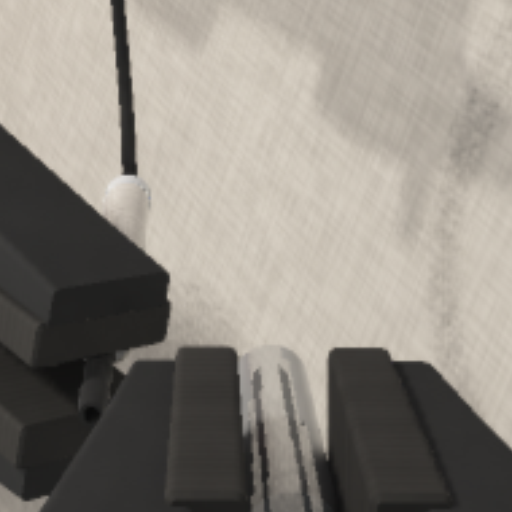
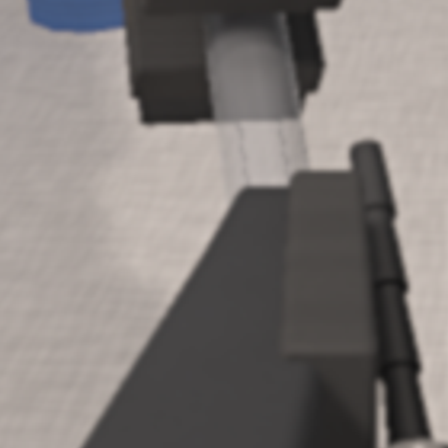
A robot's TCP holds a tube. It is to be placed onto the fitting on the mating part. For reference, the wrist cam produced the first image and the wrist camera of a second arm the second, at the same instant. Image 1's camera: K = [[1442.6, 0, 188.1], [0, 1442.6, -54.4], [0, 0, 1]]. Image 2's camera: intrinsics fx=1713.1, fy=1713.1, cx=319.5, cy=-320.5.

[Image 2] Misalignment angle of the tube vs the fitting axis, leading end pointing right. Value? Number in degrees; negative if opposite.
+3
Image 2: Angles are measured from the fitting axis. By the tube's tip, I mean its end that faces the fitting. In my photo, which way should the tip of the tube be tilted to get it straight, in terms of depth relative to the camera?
Toward the camera
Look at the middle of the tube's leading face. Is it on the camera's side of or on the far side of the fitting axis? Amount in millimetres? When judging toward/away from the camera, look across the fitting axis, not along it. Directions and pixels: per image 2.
Far side, 20.3 mm
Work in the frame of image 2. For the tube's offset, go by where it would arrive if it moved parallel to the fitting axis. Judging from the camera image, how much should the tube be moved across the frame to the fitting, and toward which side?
9.5 mm toward the right
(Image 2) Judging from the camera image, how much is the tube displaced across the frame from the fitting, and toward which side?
9.5 mm toward the left
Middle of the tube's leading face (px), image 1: [270, 381]
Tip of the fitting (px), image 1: [91, 414]
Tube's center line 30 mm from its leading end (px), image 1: [283, 473]
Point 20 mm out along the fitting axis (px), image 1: [79, 484]
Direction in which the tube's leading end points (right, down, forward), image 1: [0.01, -0.01, 1.00]
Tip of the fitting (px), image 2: [365, 149]
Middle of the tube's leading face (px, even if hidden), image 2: [280, 267]
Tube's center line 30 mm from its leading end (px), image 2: [244, 27]
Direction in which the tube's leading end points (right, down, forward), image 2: [0.15, 0.66, -0.74]
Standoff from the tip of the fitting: 1.3 mm
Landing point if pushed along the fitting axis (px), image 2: [281, 279]
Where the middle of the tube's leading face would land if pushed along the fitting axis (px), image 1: [270, 377]
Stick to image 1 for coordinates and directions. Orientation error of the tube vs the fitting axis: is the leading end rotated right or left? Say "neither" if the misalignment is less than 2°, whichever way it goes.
neither
